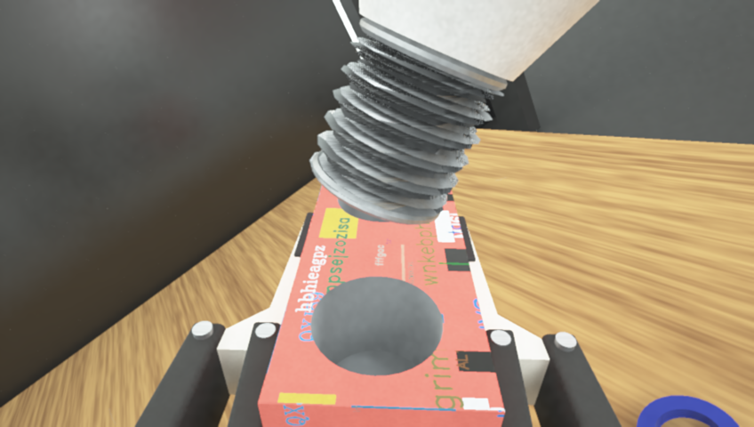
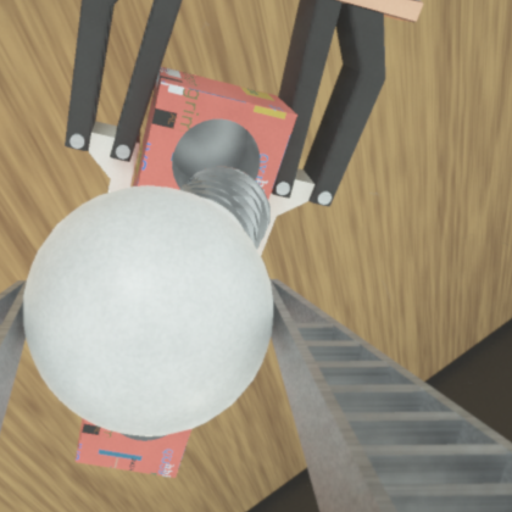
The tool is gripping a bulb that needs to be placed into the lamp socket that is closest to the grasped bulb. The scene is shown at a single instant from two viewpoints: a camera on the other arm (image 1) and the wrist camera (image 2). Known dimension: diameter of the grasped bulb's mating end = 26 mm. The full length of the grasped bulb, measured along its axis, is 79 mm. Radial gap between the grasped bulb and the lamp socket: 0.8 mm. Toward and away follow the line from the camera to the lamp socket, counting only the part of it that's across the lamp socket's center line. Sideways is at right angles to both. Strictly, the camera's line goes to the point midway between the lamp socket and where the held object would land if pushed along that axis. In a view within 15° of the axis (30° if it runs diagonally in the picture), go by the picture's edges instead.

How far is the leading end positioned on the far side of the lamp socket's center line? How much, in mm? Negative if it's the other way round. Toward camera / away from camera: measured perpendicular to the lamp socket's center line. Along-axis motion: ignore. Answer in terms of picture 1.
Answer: 4.7
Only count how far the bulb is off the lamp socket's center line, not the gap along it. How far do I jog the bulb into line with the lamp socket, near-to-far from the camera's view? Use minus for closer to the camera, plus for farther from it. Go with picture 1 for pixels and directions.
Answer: -4.7 mm
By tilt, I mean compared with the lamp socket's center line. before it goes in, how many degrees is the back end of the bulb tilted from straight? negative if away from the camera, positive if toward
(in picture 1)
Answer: -6°
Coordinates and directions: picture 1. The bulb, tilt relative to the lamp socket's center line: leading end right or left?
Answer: Left
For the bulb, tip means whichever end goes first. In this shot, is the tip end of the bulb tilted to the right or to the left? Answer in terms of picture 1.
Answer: It's tilted to the left.
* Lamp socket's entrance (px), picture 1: (377, 319)
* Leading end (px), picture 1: (375, 188)
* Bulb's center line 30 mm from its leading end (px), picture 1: (447, 20)
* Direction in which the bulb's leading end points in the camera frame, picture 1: [-0.37, 0.83, 0.41]
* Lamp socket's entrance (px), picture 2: (216, 163)
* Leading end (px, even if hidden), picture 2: (224, 210)
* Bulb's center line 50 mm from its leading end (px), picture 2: (158, 296)
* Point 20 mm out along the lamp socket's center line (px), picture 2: (223, 183)
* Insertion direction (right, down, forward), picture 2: [-0.02, -0.46, 0.89]
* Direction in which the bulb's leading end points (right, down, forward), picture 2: [0.35, -0.45, 0.82]
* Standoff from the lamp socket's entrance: 28.6 mm
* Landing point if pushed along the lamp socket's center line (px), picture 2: (214, 178)
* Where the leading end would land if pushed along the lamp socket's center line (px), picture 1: (374, 303)
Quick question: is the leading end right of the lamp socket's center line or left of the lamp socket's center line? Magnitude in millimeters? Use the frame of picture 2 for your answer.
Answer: Left, 2.1 mm
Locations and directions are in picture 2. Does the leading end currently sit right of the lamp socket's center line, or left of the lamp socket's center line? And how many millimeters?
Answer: Left, 2.1 mm
